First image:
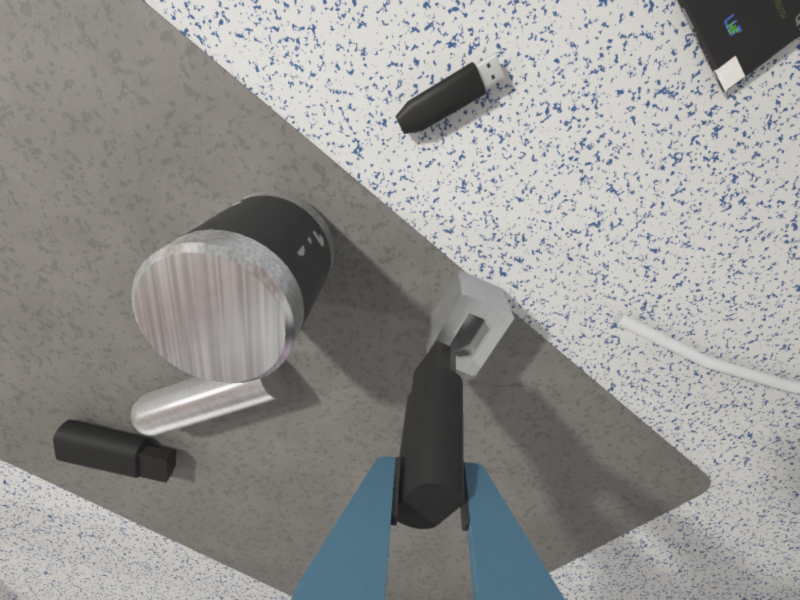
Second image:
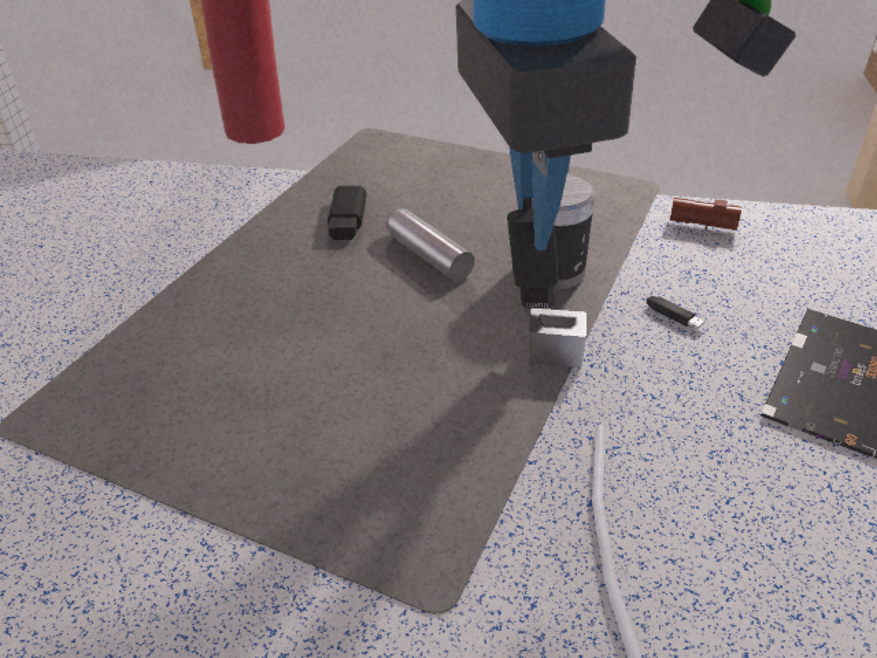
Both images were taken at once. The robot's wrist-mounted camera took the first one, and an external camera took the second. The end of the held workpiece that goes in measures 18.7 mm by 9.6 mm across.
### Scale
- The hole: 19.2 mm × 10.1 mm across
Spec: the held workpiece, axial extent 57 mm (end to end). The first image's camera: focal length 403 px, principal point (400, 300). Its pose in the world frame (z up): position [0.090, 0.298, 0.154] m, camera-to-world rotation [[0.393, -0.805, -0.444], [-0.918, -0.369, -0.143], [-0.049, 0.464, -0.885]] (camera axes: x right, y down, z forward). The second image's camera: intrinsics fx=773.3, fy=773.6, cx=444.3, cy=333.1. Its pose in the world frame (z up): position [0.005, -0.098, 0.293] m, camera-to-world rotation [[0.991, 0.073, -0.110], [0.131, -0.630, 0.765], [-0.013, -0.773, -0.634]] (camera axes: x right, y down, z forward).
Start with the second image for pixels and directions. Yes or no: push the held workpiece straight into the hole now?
No. Tilt the held workpiece's rear end 8° right, pivoting on its tip. Roll it 3° counterclockwise, as seen from its rear end. Shift the held workpiece 12 mm right and 8 mm closer to the camera. Then guide it straight in.
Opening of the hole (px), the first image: (469, 337)
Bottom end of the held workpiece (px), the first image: (436, 360)
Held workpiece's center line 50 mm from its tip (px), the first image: (428, 484)
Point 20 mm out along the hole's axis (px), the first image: (475, 369)
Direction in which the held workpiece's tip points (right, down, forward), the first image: [0.12, -0.56, 0.82]
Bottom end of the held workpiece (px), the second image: (538, 303)
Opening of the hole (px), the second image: (558, 322)
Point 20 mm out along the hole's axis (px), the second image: (561, 293)
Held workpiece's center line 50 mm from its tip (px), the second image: (531, 226)
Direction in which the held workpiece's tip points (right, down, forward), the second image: [0.15, 0.79, 0.60]
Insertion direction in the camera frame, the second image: [0.01, 0.77, 0.63]
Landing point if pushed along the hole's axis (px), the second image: (537, 311)
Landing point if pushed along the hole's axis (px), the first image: (435, 352)
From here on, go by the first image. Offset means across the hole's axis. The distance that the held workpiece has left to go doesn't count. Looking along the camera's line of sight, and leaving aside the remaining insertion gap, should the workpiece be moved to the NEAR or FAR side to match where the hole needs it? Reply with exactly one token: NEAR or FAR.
NEAR
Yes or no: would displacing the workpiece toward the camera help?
Yes
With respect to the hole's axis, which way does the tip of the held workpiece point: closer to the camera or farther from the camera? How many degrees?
Closer, 6°
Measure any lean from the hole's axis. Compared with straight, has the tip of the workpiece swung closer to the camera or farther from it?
closer
